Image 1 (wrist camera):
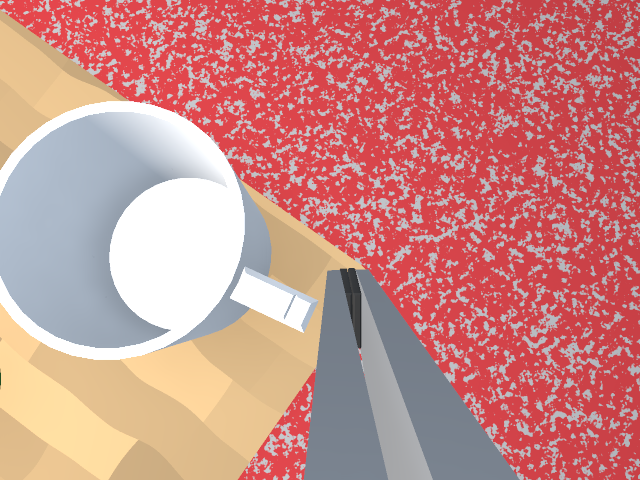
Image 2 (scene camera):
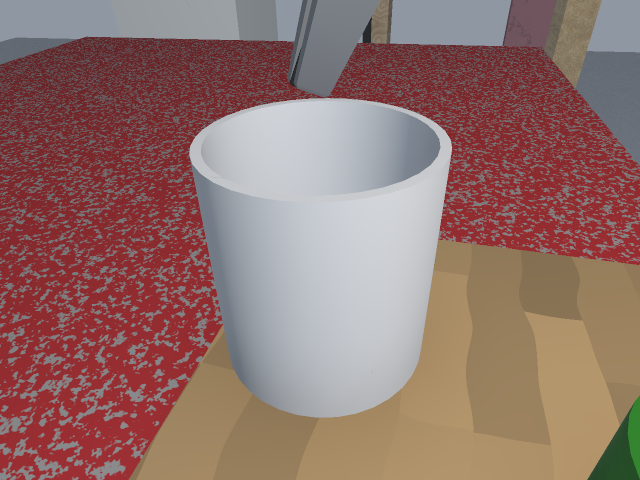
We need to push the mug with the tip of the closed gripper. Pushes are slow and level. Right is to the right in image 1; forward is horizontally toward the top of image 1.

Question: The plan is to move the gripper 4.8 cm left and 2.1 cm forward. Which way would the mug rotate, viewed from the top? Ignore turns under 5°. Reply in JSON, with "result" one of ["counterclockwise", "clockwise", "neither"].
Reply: {"result": "counterclockwise"}

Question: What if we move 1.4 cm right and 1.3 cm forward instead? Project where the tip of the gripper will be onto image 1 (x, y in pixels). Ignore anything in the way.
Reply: (388, 252)

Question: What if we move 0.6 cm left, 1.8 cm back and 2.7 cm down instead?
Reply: (326, 341)

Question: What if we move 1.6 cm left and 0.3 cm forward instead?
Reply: (300, 283)
